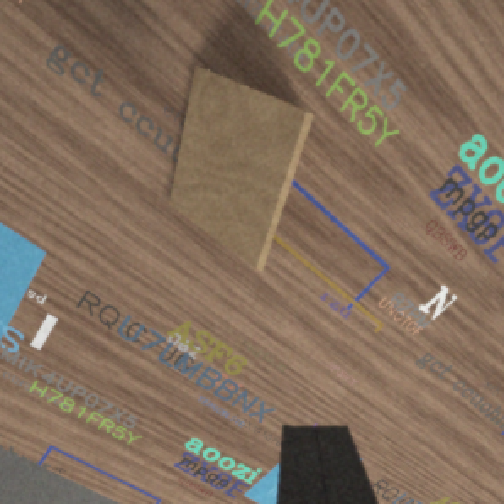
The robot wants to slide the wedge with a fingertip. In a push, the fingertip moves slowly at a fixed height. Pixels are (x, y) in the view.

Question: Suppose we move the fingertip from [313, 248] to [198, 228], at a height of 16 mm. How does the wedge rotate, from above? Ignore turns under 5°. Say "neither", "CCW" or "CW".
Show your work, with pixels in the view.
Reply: In the view, it goes mostly left.
The center of mass is at [246, 169].
The push's line passes below the center of mass.
Pushing left, below the center of mass, turns it clockwise.
Answer: CW
